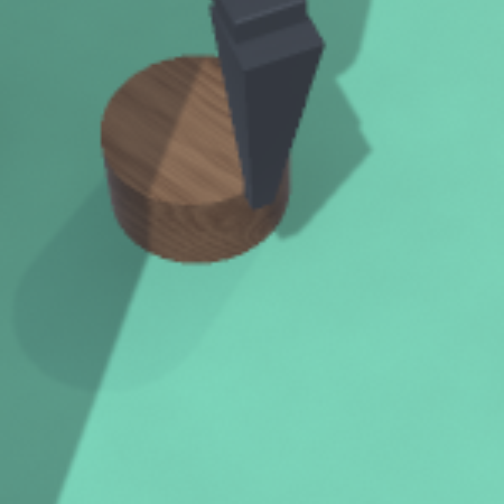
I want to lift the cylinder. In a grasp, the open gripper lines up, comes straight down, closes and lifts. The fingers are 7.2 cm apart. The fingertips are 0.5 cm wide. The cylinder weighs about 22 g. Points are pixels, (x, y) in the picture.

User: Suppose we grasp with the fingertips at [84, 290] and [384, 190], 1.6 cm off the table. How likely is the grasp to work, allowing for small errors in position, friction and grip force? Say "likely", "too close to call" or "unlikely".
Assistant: unlikely
